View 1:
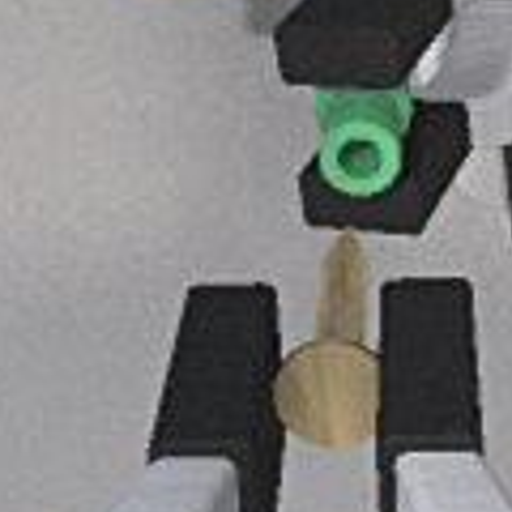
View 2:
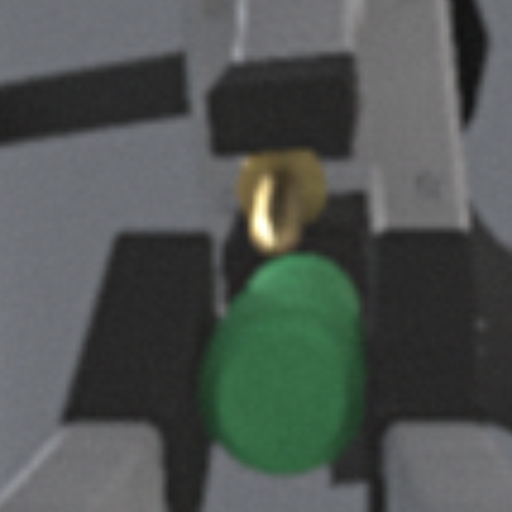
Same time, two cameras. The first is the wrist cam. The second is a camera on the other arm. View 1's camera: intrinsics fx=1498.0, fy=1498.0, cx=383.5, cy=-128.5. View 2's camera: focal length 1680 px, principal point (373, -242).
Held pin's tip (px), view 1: (349, 228)
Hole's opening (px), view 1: (359, 158)
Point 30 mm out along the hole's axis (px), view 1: (351, 286)
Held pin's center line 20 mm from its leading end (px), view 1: (340, 322)
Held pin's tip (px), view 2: (274, 249)
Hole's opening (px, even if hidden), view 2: (301, 312)
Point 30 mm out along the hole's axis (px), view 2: (319, 236)
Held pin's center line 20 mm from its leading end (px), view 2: (279, 208)
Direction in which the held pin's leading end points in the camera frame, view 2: [0.03, -0.05, -1.00]
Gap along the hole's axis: 25 mm
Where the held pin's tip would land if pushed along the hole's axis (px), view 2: (252, 315)
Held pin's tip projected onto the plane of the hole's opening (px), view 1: (356, 127)
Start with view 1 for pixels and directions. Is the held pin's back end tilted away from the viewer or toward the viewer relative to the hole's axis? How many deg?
Toward, 3 degrees
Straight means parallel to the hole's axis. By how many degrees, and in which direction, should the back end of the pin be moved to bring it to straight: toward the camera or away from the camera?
3°, away from the camera
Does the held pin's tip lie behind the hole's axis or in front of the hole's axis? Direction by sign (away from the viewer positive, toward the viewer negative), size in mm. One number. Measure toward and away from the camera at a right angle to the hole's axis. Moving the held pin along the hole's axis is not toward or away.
-5
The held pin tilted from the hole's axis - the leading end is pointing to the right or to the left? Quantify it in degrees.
Right, 1 degree
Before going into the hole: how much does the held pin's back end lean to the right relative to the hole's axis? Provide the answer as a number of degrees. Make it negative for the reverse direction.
-1
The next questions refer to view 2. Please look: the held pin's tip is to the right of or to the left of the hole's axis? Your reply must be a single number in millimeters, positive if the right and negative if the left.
-4
